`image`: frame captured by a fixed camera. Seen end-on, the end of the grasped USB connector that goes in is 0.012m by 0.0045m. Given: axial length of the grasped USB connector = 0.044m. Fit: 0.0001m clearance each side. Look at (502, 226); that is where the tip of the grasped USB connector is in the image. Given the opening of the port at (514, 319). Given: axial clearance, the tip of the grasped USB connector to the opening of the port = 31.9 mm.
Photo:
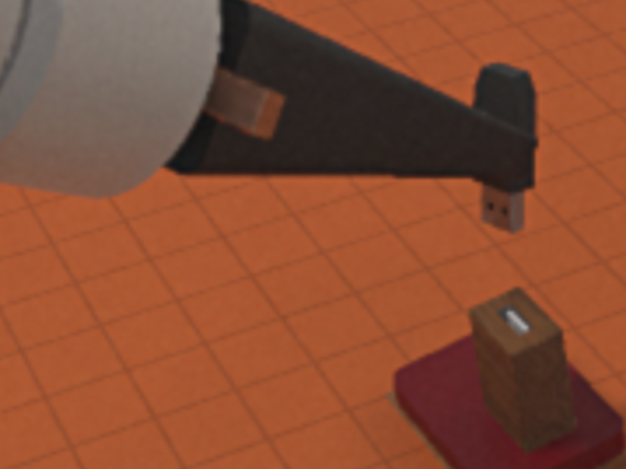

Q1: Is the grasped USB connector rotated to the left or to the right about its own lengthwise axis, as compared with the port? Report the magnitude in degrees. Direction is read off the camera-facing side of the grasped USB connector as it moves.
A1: Unclear from this view: probably between 4 deg right and 33 deg right. A closer look or another angle would help.
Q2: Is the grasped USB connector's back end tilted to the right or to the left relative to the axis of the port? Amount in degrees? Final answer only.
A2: 9 deg right
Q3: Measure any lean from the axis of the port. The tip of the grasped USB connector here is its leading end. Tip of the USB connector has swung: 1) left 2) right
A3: 1
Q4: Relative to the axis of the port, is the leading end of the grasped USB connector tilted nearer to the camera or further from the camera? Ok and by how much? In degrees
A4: 16 deg nearer
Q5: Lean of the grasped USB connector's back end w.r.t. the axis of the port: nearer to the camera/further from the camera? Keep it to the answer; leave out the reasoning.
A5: Further
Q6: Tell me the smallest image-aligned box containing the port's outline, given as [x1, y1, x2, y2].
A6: [496, 304, 533, 335]
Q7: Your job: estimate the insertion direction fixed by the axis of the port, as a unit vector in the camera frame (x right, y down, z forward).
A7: [0.13, 0.84, 0.52]
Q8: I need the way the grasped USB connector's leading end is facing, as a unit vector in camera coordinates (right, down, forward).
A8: [-0.02, 0.96, 0.27]
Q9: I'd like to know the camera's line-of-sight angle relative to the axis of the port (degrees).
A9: 50
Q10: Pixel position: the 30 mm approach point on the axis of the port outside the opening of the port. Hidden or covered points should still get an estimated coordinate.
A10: (502, 234)
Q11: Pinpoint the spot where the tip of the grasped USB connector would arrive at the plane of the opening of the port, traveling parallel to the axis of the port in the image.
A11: (515, 316)
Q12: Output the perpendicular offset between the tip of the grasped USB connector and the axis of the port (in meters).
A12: 0.0012
